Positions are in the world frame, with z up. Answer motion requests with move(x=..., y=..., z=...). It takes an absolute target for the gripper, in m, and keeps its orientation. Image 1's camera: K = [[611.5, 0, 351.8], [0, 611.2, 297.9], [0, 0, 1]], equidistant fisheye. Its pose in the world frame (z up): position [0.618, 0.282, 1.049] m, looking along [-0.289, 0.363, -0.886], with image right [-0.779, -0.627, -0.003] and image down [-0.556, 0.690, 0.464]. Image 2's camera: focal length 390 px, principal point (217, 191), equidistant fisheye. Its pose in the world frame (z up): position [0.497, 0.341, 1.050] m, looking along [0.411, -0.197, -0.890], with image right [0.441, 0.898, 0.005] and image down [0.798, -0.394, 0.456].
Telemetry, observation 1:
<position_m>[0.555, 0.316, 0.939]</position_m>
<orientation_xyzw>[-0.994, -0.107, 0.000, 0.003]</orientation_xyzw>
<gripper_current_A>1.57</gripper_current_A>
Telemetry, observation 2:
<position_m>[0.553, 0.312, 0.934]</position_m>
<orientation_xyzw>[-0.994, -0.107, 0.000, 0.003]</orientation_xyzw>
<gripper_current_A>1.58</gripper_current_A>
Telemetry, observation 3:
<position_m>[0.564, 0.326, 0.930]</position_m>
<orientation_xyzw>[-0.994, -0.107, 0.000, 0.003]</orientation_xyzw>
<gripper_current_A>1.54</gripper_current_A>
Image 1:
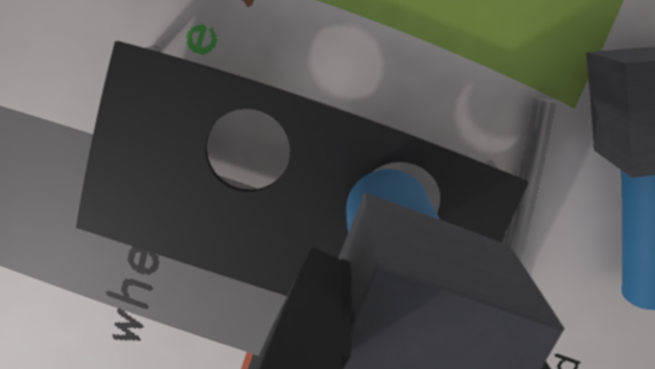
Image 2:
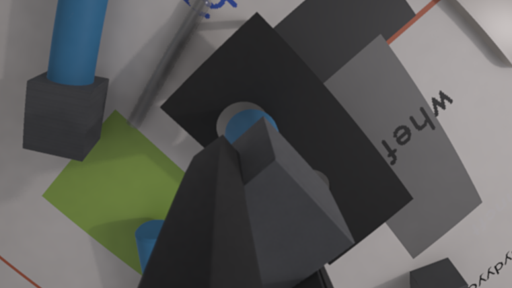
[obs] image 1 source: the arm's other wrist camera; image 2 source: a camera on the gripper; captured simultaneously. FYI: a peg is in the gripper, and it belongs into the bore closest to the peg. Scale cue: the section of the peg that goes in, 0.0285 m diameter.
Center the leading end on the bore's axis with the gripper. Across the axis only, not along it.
move(x=0.561, y=0.323, z=0.930)
